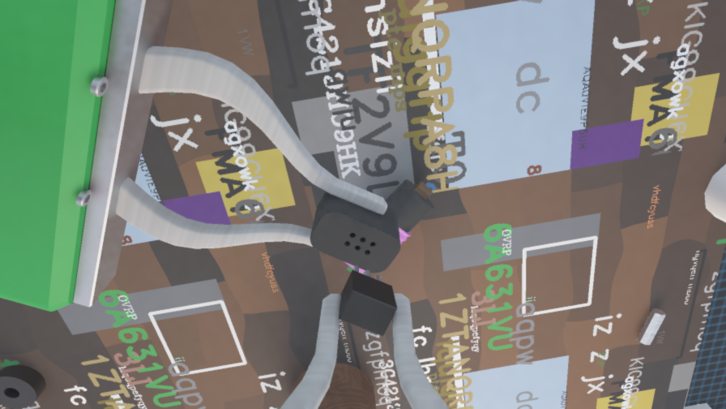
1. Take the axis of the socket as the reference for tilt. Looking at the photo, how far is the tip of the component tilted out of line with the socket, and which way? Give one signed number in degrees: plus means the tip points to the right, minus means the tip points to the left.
-2°

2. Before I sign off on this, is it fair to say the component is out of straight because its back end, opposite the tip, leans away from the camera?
No

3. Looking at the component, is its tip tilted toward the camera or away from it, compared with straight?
away

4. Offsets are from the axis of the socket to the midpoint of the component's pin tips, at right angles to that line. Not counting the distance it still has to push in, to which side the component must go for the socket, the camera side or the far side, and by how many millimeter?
To the camera side, 4 mm.

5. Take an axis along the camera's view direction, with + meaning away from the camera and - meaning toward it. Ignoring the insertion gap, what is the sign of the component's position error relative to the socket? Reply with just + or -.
+

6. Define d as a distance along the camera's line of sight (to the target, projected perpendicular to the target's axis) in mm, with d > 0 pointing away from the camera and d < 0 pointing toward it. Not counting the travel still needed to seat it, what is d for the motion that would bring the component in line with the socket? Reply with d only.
-4

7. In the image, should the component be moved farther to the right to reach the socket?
No

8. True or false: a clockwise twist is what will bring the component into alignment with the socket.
True

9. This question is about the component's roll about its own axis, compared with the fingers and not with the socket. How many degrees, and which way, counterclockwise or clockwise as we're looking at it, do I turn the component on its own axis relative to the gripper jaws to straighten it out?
25 degrees counterclockwise

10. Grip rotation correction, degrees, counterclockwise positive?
+25°
